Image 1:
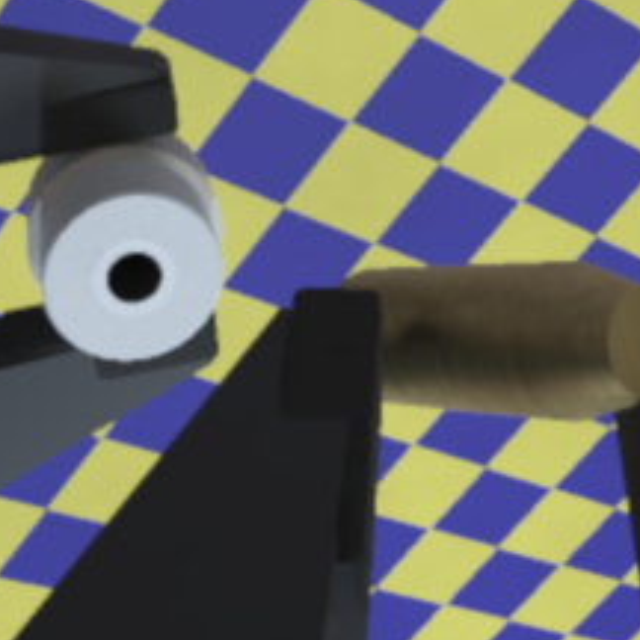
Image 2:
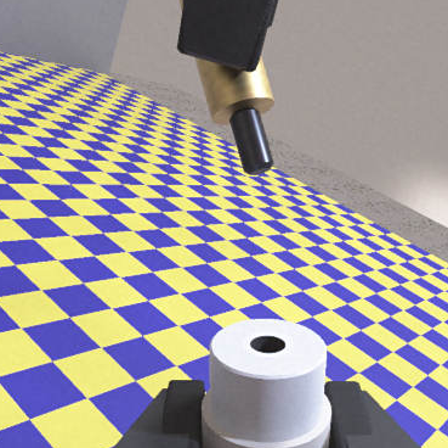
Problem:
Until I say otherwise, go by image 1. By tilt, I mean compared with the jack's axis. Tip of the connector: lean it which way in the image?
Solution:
Right

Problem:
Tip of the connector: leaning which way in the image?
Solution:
Left

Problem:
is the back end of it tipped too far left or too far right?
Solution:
right

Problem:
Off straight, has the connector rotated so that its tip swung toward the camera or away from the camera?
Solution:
Away from the camera

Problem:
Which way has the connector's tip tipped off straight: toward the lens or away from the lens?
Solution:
Away from the lens, by 14.1°.

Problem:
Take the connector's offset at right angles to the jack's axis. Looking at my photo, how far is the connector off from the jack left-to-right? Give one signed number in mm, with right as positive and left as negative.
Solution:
+14.4 mm

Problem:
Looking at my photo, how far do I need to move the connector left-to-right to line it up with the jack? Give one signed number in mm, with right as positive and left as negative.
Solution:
-14.4 mm
